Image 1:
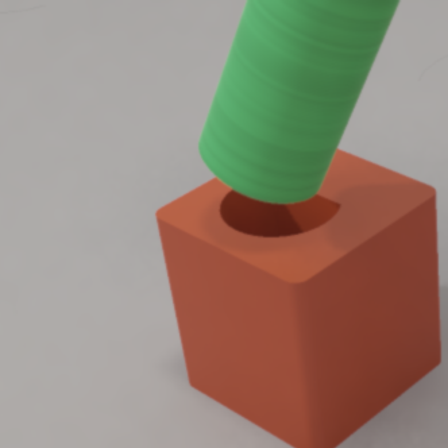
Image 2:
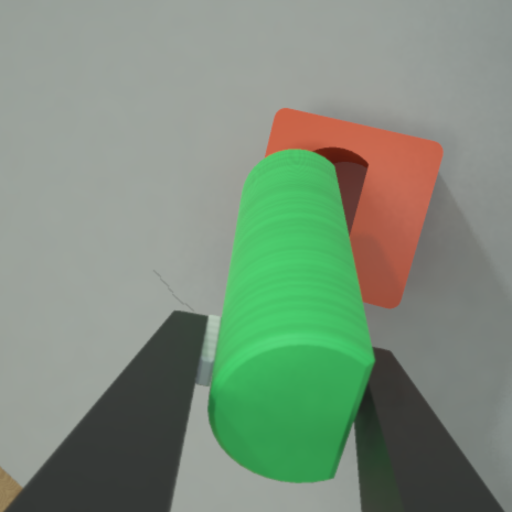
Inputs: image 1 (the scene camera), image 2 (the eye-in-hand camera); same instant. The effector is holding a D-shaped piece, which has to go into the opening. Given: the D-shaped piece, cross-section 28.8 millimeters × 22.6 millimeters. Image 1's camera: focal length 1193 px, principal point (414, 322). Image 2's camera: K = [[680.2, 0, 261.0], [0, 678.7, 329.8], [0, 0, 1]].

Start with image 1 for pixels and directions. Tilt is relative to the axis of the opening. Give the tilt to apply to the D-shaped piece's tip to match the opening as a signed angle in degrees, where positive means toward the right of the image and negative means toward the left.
+24°

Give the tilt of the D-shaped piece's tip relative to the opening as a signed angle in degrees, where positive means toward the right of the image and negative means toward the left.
-24°

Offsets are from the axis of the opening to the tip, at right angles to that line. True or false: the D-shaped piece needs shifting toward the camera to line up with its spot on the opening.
False

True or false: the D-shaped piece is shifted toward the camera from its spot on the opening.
True

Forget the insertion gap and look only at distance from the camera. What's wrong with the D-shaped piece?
Too close to the camera.

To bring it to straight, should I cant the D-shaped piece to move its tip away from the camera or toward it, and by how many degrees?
Tip toward the camera, 5°

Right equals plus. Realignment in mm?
4 mm
